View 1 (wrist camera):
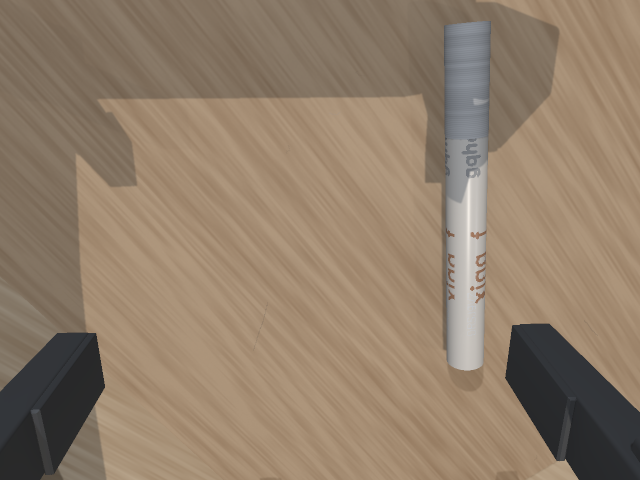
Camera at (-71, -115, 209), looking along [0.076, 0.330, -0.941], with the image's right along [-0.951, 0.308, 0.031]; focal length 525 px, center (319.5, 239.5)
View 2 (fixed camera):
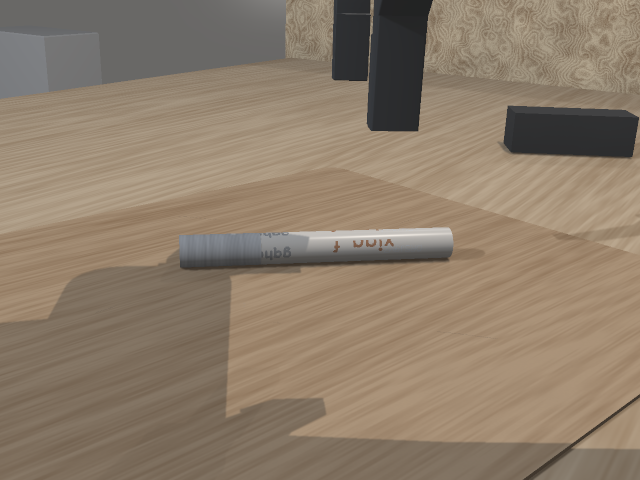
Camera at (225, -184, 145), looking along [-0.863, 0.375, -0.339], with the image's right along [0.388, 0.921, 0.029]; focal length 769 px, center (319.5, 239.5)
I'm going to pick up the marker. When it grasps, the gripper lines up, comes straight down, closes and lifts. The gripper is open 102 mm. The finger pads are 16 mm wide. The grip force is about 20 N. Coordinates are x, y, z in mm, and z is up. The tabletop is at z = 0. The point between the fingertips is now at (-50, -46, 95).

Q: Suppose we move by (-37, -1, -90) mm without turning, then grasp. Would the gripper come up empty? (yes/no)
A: no

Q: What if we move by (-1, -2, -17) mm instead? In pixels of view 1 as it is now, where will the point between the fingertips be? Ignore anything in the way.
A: (308, 315)

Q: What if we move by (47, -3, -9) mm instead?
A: (139, 377)
